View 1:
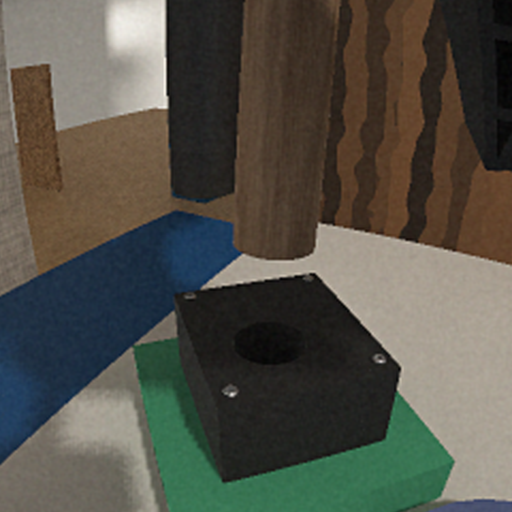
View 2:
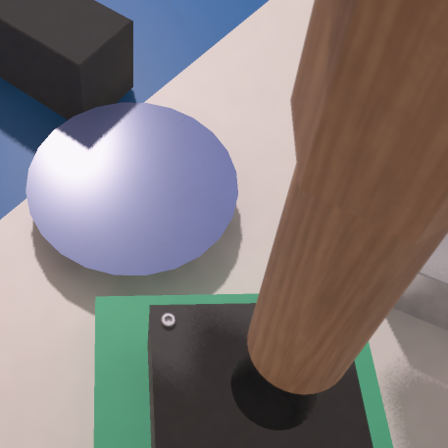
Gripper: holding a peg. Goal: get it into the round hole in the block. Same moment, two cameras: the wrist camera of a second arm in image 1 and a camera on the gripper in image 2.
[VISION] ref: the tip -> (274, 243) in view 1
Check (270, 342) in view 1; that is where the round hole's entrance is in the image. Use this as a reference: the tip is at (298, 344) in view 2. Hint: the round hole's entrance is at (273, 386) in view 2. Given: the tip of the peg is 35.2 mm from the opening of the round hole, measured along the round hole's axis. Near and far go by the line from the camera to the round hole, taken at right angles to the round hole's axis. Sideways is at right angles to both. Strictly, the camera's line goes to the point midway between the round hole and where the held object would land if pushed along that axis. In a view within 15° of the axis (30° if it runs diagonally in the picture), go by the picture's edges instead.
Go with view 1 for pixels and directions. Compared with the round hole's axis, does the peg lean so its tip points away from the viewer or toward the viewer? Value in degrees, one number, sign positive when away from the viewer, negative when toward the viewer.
-1.1

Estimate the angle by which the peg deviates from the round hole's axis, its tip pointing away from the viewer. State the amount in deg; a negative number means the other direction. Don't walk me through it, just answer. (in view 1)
-1.1

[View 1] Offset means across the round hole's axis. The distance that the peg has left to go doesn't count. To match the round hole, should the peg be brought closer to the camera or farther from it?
Closer

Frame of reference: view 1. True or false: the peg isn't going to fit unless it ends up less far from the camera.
True

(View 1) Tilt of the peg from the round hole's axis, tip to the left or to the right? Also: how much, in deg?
Left, 2.5 degrees

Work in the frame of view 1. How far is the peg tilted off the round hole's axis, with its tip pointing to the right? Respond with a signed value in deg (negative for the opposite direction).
-2.5

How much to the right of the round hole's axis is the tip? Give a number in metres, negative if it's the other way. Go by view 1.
0.0006
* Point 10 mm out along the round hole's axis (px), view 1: (270, 316)
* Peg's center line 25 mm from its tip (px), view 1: (280, 162)
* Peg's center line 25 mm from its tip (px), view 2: (318, 301)
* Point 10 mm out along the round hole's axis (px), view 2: (280, 375)
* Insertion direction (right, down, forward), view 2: [0.00, 0.54, 0.84]
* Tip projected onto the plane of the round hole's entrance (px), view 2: (271, 388)
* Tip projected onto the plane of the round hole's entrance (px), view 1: (271, 340)
